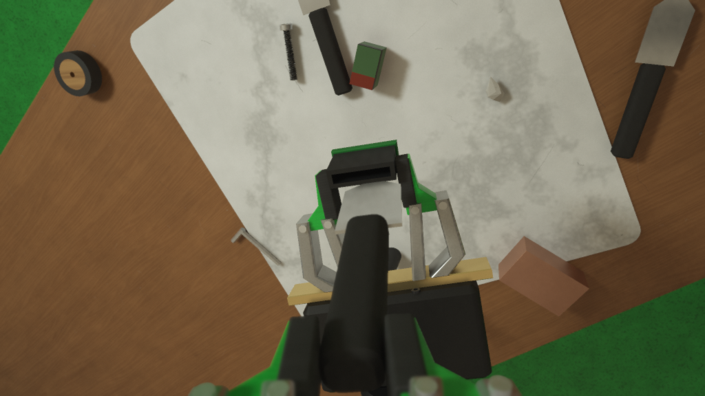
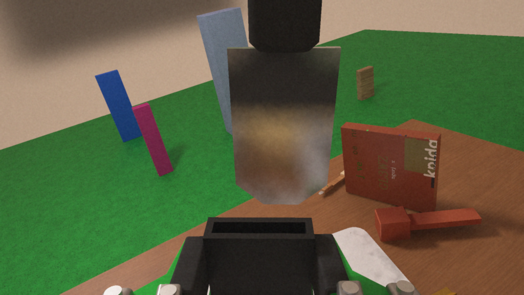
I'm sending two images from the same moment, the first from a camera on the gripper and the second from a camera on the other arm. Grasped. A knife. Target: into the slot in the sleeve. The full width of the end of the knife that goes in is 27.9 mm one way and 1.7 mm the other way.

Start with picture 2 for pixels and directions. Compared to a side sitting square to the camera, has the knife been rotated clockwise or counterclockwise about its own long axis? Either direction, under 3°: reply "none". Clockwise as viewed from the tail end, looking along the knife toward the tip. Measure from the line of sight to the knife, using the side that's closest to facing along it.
none
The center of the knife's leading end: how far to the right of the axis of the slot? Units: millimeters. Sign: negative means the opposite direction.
7
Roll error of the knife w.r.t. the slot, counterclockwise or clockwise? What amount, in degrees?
0°
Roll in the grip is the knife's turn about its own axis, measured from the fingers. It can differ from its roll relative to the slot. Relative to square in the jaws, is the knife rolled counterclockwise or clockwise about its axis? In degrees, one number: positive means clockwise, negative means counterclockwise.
-9
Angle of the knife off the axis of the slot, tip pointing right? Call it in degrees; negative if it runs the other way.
0
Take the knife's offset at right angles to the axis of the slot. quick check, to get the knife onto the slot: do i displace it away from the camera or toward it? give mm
away from the camera, 1 mm
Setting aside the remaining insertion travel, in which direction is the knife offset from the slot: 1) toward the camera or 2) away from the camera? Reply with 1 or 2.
1
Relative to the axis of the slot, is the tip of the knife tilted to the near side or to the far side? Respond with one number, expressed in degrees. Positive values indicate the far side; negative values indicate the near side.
1
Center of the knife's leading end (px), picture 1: (373, 183)
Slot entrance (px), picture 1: (361, 175)
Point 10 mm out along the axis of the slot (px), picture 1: (359, 182)
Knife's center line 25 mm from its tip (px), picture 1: (371, 203)
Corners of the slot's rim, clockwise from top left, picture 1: (331, 174), (389, 166), (391, 176), (333, 184)
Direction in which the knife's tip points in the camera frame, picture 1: [0.09, -0.41, 0.91]
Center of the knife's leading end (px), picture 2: (280, 203)
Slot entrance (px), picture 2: (259, 227)
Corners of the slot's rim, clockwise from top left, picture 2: (214, 221), (305, 222), (306, 233), (211, 233)
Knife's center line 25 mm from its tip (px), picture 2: (282, 134)
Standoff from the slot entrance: 11 mm
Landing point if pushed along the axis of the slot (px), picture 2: (280, 230)
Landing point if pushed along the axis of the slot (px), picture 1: (374, 175)
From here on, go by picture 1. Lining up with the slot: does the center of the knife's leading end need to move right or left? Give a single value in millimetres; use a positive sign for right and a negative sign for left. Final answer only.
-7
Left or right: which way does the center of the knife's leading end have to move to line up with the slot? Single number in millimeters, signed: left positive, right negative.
7
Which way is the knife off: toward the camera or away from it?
Toward the camera, 1 mm.
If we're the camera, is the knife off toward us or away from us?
toward us
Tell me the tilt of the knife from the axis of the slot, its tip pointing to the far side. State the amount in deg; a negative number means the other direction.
-1
